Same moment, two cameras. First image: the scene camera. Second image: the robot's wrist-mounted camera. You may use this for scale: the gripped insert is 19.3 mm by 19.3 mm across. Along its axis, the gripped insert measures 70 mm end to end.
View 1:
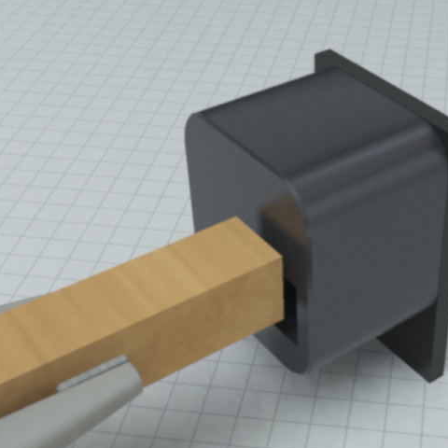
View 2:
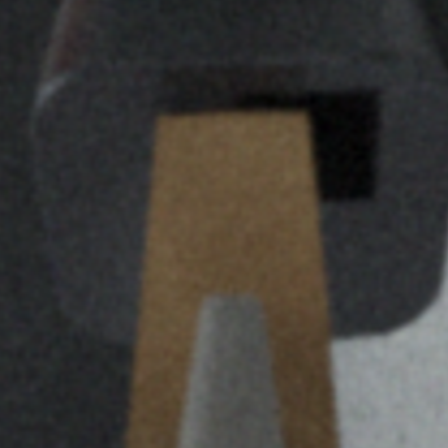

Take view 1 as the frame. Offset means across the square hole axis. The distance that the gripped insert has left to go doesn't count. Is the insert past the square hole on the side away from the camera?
No
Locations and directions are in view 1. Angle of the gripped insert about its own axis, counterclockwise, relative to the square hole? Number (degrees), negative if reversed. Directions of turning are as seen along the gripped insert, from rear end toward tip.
-1
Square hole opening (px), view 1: x=274, y=297
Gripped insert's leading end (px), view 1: x=259, y=267
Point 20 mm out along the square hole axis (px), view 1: x=205, y=330
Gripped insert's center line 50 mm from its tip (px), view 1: x=64, y=355
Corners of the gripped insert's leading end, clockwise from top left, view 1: x=236, y=216, x=281, y=256, x=283, y=318, x=239, y=277
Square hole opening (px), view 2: x=308, y=149
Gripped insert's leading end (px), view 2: x=232, y=172
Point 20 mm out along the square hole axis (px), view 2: x=319, y=247
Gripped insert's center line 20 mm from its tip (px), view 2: x=233, y=274
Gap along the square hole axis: 3.2 mm
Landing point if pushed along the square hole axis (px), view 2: x=232, y=157
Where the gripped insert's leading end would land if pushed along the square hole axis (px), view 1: x=270, y=262
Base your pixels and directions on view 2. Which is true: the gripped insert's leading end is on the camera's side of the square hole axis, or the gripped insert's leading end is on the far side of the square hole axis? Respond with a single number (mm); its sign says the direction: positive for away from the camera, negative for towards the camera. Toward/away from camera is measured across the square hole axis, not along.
0.5
